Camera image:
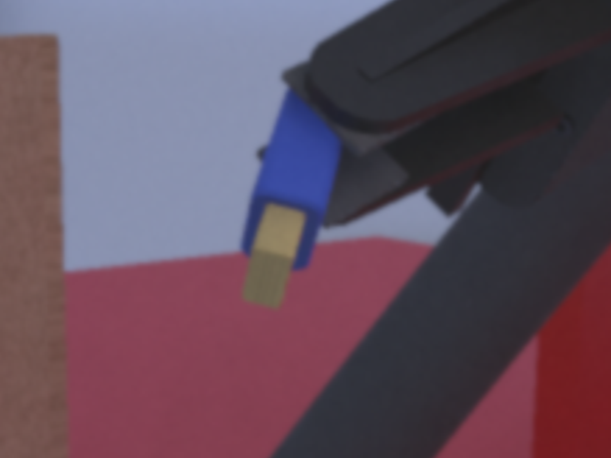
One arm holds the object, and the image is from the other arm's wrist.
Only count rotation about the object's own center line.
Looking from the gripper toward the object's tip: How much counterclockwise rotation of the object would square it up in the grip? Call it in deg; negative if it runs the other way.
+4

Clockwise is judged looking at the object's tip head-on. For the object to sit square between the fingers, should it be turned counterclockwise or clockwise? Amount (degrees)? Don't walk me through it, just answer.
4° clockwise

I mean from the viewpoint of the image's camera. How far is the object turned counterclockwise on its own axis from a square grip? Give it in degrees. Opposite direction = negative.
+4
